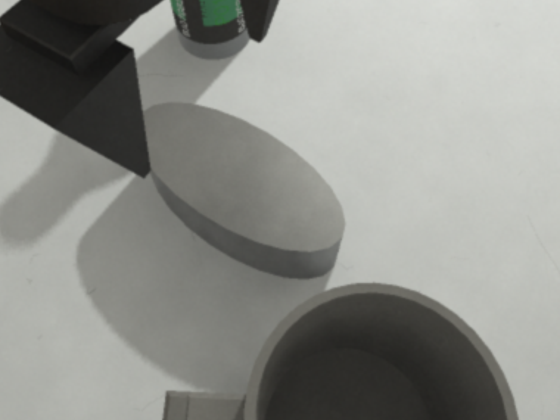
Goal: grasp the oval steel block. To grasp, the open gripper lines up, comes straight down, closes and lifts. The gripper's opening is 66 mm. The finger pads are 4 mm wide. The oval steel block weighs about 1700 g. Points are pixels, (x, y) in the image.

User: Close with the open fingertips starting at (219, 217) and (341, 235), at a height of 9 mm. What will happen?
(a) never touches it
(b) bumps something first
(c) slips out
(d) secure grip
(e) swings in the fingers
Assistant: b
